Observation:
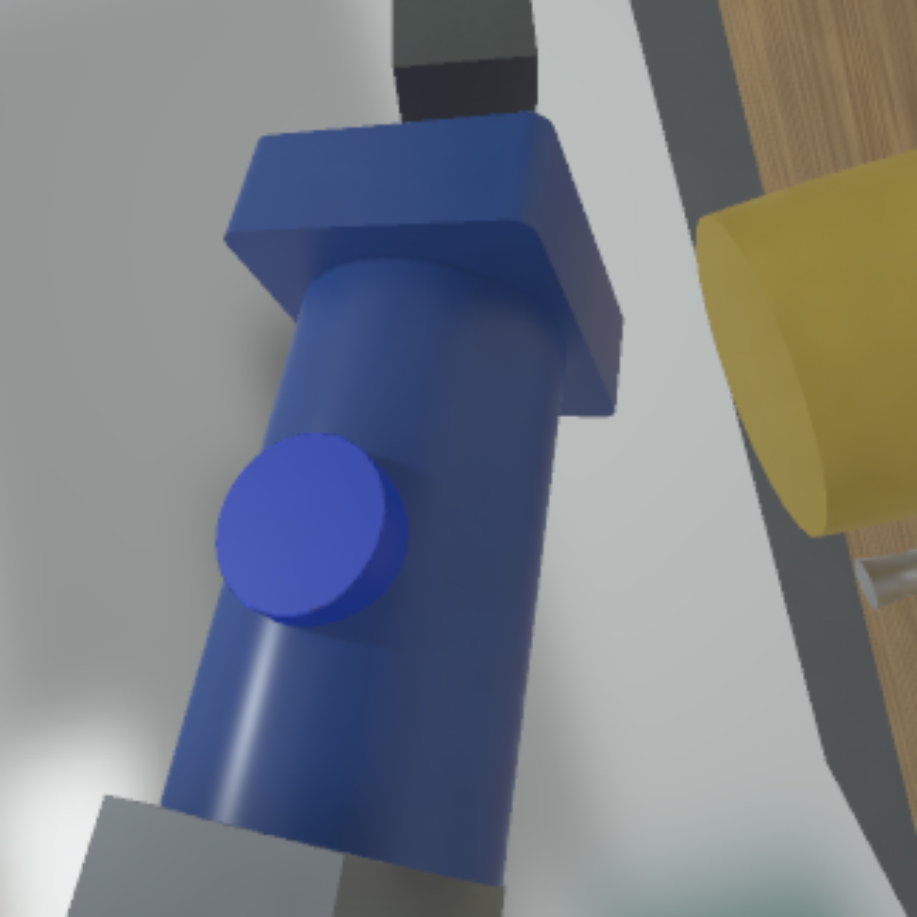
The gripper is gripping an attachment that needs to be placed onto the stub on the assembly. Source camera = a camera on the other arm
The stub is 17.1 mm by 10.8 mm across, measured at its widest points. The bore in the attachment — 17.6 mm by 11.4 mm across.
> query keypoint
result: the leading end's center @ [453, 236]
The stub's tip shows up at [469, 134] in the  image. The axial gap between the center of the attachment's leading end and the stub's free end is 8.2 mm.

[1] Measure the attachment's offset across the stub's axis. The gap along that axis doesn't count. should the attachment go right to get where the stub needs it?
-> yes
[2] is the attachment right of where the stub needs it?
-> no
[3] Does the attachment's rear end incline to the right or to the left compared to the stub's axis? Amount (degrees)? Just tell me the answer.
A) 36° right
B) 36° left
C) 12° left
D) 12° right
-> C
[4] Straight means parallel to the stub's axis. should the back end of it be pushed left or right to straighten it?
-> right
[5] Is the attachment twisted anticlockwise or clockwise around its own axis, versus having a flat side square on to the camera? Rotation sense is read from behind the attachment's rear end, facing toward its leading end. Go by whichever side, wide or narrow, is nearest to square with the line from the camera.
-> anticlockwise
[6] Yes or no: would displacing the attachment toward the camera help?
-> Yes
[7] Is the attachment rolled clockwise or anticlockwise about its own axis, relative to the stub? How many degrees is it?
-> anticlockwise, 15°
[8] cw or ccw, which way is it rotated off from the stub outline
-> ccw
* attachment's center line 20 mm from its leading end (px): [405, 479]
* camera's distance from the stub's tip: 8.0 cm
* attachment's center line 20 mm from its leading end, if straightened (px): [466, 482]
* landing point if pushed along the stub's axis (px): [449, 155]
